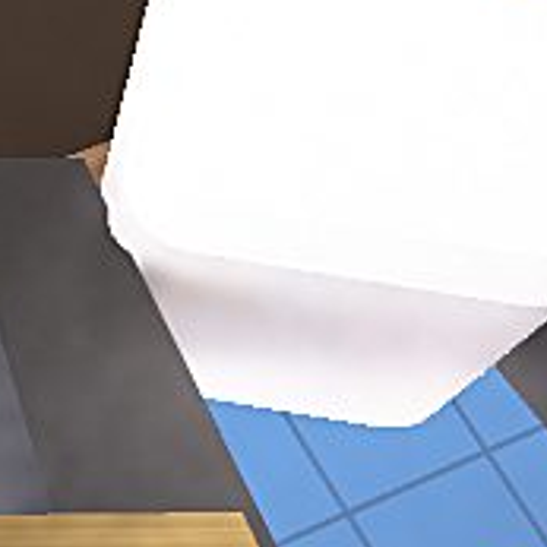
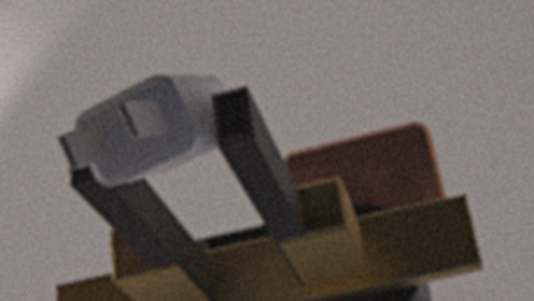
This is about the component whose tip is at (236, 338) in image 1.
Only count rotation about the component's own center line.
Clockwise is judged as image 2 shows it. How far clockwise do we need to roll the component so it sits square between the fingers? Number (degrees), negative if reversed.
11
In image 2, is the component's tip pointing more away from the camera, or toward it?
toward
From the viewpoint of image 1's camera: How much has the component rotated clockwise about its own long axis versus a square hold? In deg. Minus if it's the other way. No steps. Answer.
11
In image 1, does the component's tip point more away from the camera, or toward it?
away
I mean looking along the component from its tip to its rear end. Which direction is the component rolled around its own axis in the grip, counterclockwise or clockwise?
counterclockwise
